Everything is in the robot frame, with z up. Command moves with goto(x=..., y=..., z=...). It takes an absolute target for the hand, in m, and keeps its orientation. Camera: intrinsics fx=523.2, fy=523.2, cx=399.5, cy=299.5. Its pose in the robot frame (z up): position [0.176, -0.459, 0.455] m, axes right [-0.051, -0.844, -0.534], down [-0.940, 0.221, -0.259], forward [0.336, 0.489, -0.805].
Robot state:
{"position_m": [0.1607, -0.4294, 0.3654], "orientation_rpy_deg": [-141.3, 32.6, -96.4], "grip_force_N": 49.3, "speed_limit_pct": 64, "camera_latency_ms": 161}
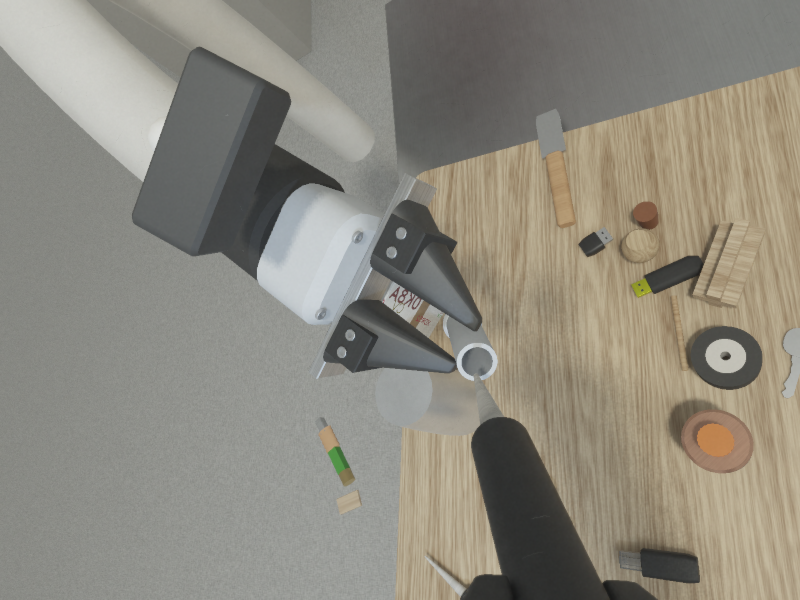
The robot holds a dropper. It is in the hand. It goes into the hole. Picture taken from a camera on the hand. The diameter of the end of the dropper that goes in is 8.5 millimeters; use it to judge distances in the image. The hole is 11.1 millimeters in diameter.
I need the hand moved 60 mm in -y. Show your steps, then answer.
Now at [0.1607, -0.4294, 0.3654]
Move by [0.0000, -0.0600, 0.0000]
x: 0.1607 + 0.0000 = 0.1607
y: -0.4294 - 0.0600 = -0.4894
z: 0.3654 + 0.0000 = 0.3654
Answer: goto(x=0.1607, y=-0.4894, z=0.3654)

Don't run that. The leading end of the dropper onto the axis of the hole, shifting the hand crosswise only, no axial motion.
goto(x=0.1612, y=-0.4312, z=0.3648)

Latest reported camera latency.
161 ms
